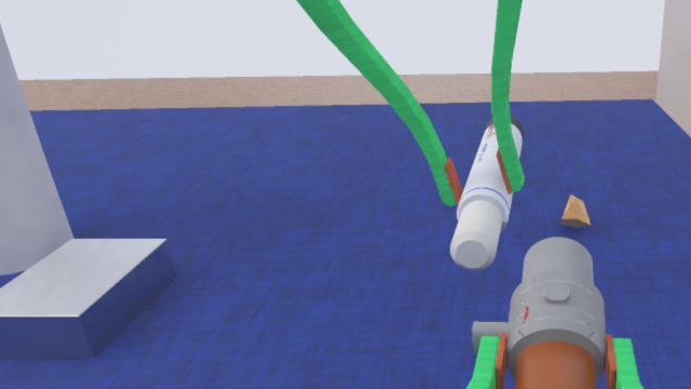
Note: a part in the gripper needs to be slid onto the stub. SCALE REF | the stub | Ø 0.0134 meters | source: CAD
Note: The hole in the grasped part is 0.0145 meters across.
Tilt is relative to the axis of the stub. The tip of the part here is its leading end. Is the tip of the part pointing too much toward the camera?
Yes

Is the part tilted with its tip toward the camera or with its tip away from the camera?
It's tilted 6.7° with its tip toward the camera.

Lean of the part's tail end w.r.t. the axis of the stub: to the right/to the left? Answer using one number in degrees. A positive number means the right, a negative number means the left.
0.7

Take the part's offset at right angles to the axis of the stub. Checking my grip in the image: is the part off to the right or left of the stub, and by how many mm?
Right, 25.1 mm

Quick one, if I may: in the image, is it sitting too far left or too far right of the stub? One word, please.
right
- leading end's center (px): (558, 264)
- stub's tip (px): (471, 254)
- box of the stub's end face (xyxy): [455, 240, 488, 268]
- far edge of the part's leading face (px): (553, 291)
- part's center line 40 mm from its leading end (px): (555, 367)
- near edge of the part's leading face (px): (563, 236)
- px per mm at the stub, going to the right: 3.4
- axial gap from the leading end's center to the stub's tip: 3.3 mm
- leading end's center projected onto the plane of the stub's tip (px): (558, 259)
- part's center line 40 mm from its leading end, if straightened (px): (556, 352)
